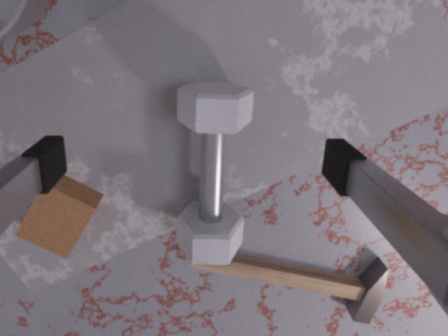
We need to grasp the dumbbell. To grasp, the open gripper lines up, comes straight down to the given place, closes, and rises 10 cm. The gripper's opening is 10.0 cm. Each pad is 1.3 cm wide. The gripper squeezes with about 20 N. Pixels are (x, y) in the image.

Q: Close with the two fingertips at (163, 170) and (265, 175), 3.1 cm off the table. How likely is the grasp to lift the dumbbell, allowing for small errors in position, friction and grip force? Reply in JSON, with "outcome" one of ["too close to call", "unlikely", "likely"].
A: {"outcome": "too close to call"}
